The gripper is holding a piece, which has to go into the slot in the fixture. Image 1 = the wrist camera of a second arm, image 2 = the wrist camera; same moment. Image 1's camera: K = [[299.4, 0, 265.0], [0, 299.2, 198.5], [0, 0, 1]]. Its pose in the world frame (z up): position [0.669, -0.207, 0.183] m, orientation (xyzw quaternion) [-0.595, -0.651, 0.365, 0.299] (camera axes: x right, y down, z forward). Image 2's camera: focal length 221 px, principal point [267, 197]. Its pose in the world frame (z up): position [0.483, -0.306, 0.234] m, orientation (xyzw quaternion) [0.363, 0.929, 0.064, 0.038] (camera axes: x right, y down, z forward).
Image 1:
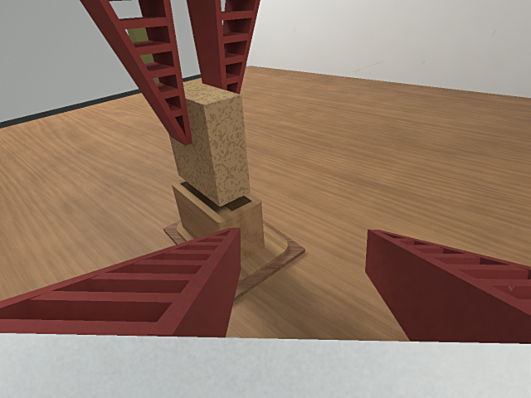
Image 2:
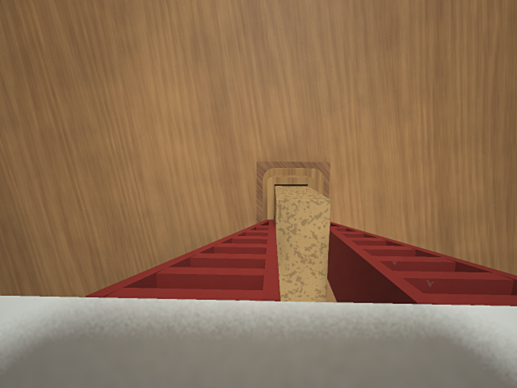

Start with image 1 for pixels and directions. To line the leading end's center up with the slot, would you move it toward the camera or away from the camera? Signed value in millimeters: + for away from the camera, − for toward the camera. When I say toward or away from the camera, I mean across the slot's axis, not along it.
0.2
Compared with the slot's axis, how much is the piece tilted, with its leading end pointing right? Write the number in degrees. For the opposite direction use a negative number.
0
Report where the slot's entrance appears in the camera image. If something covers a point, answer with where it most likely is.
[214, 191]
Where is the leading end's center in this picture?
[212, 183]
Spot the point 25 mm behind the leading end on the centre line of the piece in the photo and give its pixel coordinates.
[206, 149]
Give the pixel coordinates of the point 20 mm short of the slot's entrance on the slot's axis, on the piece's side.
[209, 165]
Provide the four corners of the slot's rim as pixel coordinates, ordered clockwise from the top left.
[179, 183], [208, 172], [252, 201], [221, 216]
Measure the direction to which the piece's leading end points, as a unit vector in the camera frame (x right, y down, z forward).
[0.05, 0.83, 0.55]
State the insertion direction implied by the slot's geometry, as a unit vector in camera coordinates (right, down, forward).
[0.05, 0.83, 0.56]
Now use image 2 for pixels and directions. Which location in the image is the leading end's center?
[290, 224]
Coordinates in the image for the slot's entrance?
[290, 221]
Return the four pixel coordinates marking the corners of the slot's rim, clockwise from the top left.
[274, 184], [307, 184], [305, 257], [273, 256]
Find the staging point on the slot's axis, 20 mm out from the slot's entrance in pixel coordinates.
[292, 229]
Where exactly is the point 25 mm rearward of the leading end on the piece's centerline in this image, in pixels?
[294, 235]
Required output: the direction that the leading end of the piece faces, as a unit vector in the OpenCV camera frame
[0.02, -0.15, 0.99]
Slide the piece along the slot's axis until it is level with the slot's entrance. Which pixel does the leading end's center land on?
[289, 221]
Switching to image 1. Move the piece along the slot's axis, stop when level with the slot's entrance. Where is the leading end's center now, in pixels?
[213, 192]
